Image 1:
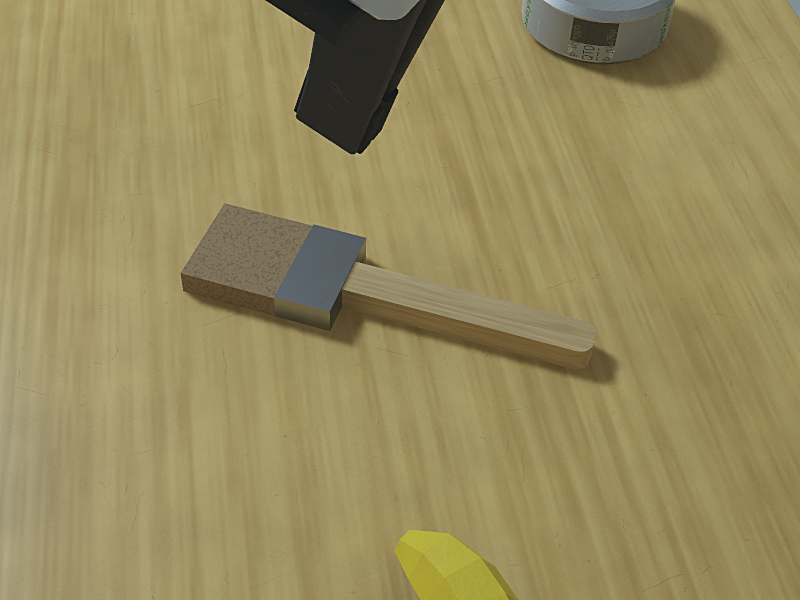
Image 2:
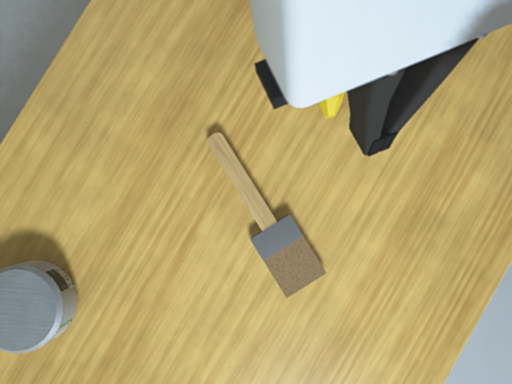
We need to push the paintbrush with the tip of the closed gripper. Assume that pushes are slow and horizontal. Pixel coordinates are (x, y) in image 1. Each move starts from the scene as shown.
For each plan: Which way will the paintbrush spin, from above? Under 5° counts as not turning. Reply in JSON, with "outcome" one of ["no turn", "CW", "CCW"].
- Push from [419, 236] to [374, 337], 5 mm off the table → {"outcome": "CW"}
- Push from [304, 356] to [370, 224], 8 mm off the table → {"outcome": "CW"}
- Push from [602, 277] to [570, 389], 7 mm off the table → {"outcome": "CW"}
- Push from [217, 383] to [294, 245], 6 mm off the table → {"outcome": "CW"}
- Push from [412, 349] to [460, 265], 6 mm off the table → {"outcome": "CCW"}
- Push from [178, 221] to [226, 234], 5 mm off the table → {"outcome": "no turn"}
